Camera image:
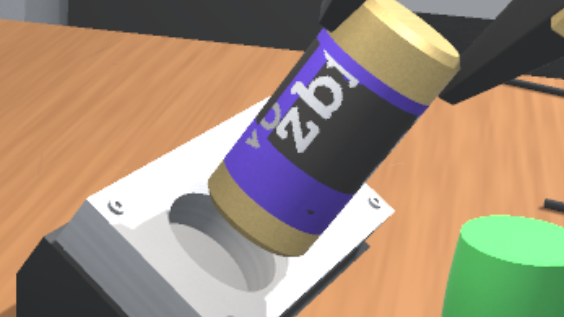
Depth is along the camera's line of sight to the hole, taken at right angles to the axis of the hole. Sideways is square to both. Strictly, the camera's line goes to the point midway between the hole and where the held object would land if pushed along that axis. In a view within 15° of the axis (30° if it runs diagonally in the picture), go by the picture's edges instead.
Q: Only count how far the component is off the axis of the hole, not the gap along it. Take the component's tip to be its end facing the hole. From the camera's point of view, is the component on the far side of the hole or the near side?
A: The far side
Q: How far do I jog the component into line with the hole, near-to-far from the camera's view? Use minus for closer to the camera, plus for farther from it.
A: -6.2 mm
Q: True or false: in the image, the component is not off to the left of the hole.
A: True
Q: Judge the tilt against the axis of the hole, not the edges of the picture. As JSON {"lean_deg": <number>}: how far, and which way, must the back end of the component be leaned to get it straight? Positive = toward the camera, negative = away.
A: {"lean_deg": 13}
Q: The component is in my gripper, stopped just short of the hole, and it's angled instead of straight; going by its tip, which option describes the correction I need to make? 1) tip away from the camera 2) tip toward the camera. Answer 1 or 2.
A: 1
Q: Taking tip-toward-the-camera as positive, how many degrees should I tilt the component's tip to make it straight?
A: -13 degrees
